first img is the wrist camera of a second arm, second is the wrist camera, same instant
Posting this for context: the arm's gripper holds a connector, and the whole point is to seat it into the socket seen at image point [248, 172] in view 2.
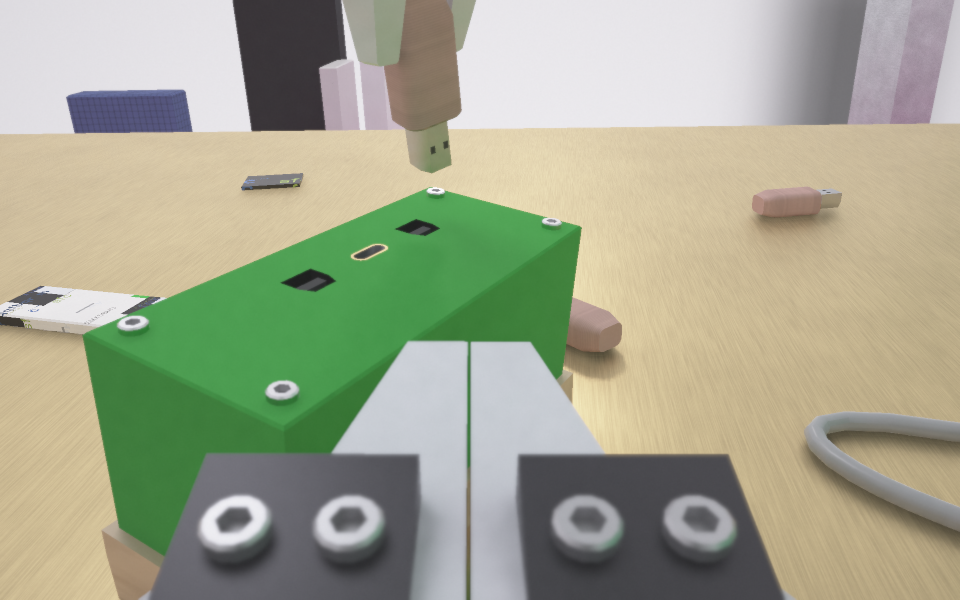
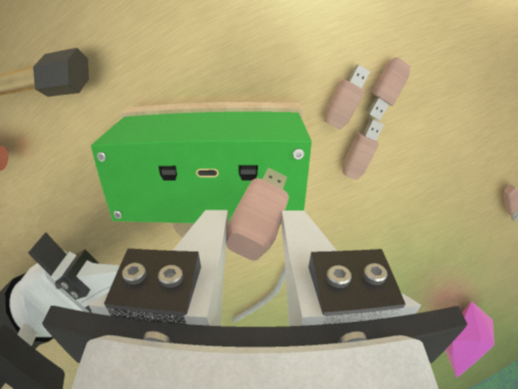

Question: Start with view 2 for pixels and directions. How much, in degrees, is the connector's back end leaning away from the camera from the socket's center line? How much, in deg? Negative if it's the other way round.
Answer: -1
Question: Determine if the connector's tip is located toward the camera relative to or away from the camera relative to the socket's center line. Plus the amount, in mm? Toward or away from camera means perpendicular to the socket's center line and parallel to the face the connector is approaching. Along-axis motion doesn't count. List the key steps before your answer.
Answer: View 2: tip at [274, 179], socket at [248, 172]
View 1: tip at [433, 164], socket at [419, 228]
Let g be the gap along the axis, d the offset away from view 2's camera, and s the offset to the right in view 2
s ≈ 10.5 mm
In view 2 it looks 2.0 mm out along the axis: 0.48 g + 0.87 d - 0.08 s = 2.0
In view 1 it looks 14.9 mm out along the axis: 0.93 g - 0.19 d + 0.31 s = 14.9
Solving: g = 11.9 mm, d = -3.3 mm
Answer: Toward, 3.3 mm
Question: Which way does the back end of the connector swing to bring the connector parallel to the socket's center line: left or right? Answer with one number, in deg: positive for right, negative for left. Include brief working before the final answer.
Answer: Tip at [274, 179]
30 mm back along its center line: [253, 226]
If it were straight, that would be at [279, 228]
The difference has a component of 25.4 px left
At about 3.26 px/mm, that's 25.4 / 3.26 = 7.8 mm
Its back end leans asin(7.8 / 30) = 15° that way, so its tip points right
Answer: 15
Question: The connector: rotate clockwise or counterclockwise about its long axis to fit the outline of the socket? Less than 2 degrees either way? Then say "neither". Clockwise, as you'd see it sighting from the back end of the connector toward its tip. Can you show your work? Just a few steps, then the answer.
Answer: Across its tip, its midline runs from [264, 174] to [283, 183]
Matched to the socket, that would run from [264, 177] to [284, 180]
So it's rolled about 22° clockwise
Answer: Counterclockwise
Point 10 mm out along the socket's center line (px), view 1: [420, 185]
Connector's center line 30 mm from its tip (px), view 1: [417, 36]
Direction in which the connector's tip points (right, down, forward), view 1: [0.07, 0.77, 0.63]
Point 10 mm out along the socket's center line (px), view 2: [247, 184]
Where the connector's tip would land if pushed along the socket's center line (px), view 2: [272, 165]
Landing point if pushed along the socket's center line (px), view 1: [431, 212]
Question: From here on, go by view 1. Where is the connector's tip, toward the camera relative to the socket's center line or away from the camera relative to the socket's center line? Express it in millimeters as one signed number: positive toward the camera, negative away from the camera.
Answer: -10.7
